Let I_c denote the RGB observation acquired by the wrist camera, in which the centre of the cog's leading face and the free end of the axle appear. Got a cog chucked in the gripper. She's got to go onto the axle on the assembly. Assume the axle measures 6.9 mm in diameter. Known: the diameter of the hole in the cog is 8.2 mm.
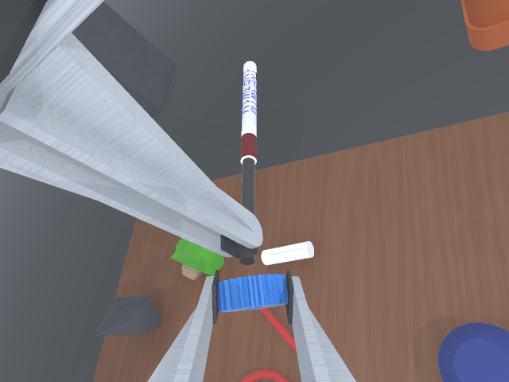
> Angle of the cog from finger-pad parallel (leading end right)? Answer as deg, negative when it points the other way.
-7

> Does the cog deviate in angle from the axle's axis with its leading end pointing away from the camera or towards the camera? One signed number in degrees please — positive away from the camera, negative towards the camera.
-20

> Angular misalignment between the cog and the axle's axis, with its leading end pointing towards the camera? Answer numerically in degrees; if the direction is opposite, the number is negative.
20

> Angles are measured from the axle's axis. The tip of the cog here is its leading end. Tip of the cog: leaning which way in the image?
Left

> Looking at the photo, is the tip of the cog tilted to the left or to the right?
To the left.
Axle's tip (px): (247, 261)
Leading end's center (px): (251, 280)
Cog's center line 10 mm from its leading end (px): (253, 303)
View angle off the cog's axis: 83 degrees
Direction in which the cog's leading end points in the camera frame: [-0.12, -0.93, 0.34]
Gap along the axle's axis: 9.2 mm
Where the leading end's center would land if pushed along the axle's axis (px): (251, 261)
